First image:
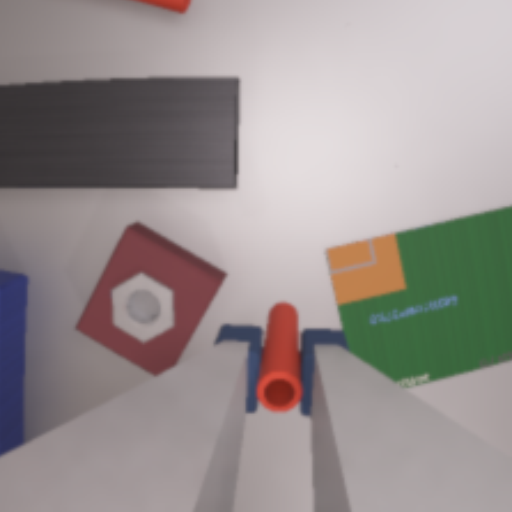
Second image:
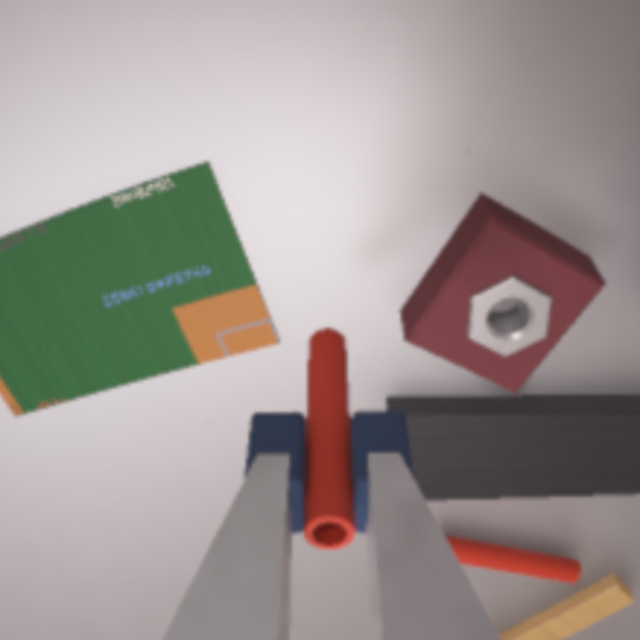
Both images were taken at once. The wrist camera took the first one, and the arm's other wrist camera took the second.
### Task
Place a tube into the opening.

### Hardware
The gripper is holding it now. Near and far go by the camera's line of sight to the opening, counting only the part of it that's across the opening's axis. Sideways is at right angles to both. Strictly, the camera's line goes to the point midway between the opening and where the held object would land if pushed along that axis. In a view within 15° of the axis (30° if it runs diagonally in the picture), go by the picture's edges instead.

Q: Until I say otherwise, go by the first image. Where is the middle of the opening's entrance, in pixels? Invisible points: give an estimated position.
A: [141, 308]
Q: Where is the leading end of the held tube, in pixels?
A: [283, 316]
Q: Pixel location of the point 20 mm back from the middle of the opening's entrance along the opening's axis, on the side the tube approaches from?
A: [124, 326]
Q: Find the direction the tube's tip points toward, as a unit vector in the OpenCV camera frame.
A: [0.04, -0.18, 0.98]
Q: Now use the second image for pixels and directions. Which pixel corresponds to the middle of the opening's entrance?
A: [510, 318]
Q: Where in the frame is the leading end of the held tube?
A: [327, 343]
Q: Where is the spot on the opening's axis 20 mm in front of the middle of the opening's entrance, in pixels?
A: [528, 368]
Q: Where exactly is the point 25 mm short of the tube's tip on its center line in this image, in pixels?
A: [328, 413]
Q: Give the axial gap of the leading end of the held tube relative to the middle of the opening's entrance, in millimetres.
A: 8
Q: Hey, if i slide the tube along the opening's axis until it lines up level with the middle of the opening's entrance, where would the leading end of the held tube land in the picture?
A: [327, 324]
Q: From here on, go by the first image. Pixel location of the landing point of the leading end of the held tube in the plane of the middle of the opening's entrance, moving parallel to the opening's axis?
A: [283, 309]
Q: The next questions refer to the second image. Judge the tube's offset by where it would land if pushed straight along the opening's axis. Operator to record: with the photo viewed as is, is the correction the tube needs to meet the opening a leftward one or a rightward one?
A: Rightward
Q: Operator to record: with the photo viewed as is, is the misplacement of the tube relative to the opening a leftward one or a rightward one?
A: Leftward
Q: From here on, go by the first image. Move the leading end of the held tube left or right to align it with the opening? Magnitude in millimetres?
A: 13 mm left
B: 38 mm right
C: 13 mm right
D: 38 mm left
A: D
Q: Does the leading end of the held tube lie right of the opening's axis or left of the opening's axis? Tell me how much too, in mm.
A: 38 mm right
